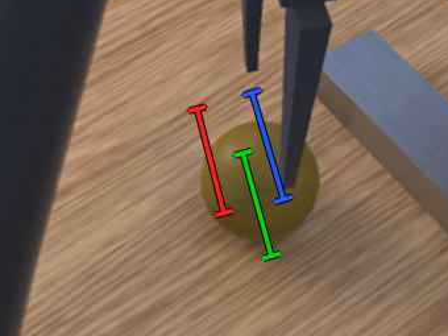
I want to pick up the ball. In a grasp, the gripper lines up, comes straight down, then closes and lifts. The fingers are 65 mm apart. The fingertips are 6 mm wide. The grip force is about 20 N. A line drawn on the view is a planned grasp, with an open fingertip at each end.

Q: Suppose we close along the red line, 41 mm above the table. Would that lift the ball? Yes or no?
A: No
